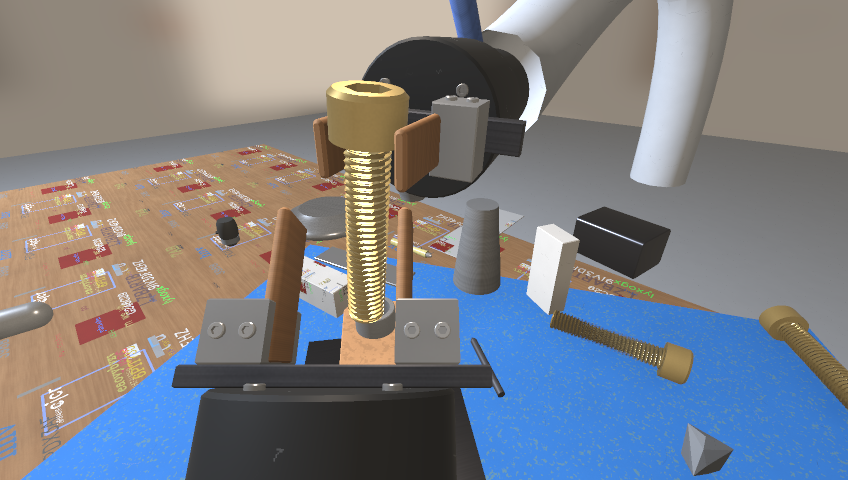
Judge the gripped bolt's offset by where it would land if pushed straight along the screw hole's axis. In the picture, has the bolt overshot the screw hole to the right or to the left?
It has overshot to the left.

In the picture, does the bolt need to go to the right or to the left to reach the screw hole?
It needs to go to the right.

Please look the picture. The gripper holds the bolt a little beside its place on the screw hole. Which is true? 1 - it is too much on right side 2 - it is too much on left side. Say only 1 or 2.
2

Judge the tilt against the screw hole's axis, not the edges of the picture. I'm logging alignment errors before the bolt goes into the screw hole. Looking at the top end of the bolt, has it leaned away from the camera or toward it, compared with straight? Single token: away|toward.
toward

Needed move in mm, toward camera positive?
-31.1 mm

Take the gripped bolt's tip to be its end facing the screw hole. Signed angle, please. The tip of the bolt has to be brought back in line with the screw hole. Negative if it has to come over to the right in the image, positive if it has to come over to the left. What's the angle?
-5°

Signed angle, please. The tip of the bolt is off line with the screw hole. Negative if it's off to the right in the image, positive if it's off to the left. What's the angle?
5°
